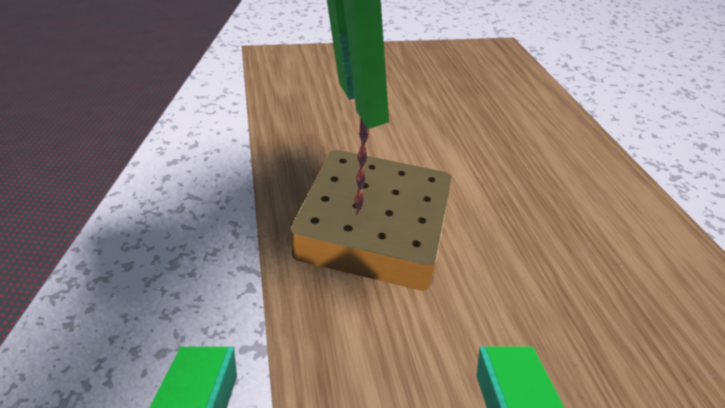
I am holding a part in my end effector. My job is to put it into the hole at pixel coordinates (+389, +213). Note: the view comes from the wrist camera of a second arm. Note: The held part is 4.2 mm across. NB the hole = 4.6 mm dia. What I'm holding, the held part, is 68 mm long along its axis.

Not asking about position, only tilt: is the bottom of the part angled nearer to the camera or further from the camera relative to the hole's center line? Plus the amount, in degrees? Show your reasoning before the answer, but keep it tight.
Bottom at [358, 212]
30 mm back along its center line: [362, 150]
If it were straight, that would be at [362, 159]
The difference has a component of 11.5 px further from the camera
At about 1.43 px/mm, that's 11.5 / 1.43 = 8.0 mm
Its top leans asin(8.0 / 30) = 15° that way, so its bottom points nearer to the camera
So: 15° nearer
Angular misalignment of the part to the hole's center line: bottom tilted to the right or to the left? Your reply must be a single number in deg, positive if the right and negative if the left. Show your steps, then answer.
Bottom at [358, 212]
30 mm back along its center line: [362, 150]
If it were straight, that would be at [362, 159]
The difference has a component of 1.8 px to the left
At about 2.39 px/mm, that's 1.8 / 2.39 = 0.8 mm
Its top leans asin(0.8 / 30) = 2° that way, so its bottom points to the right
So: 2
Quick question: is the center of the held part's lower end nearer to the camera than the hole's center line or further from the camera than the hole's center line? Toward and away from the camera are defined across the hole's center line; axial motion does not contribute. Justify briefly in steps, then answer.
Bottom at [358, 212], hole at [389, 213]
Gap along the axis ≈ 17.5 mm
Pushed straight in, it lands at [355, 239]
Its miss has a component of 30.4 px nearer to the camera
Scale that way ≈ 1.44 px/mm
Offset = 30.4 / 1.44 = 21.1 mm
So: nearer
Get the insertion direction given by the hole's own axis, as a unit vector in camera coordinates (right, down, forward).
[-0.06, 0.75, 0.66]
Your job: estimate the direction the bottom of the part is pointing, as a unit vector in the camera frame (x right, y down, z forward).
[-0.06, 0.90, 0.43]
